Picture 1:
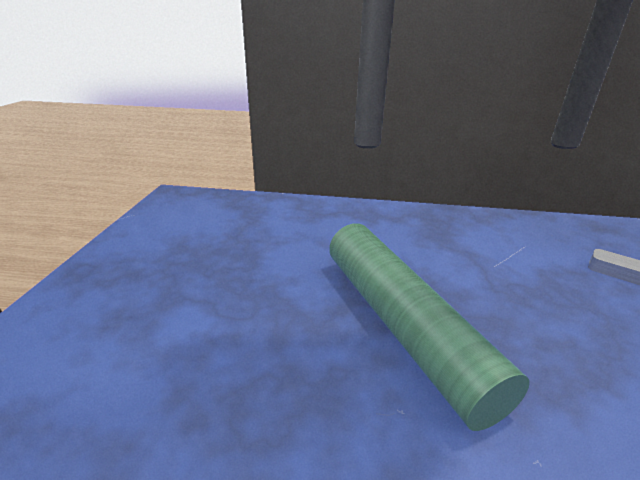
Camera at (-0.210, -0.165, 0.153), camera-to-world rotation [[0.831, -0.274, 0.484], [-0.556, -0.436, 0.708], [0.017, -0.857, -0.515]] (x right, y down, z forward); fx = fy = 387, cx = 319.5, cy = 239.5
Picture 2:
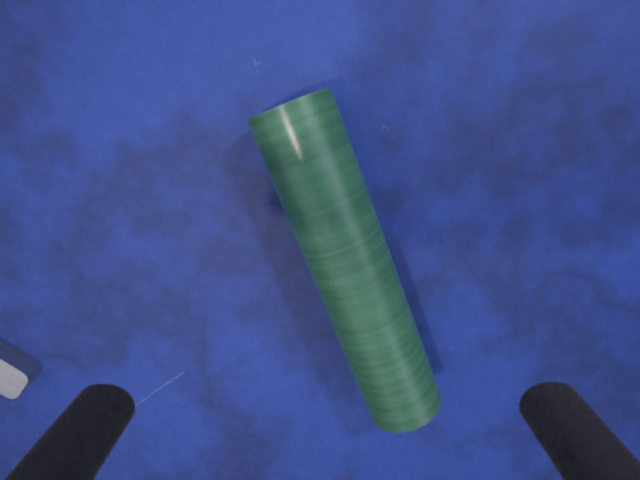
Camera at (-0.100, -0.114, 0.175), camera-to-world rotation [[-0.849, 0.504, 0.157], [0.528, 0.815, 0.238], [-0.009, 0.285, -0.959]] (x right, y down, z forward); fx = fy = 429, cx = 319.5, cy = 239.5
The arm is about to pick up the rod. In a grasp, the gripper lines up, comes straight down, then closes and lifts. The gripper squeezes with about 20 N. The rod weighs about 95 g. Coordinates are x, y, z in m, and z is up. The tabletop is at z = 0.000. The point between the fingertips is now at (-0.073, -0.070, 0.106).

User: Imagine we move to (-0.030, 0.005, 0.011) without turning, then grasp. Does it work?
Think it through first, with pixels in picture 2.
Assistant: Open fingertips: (252, 427) and (407, 427)
Their height above the table: 0.011 m
Way in: clear.
Between the pads: nothing. They close 0.006 m to the side of it.
Answer: No.
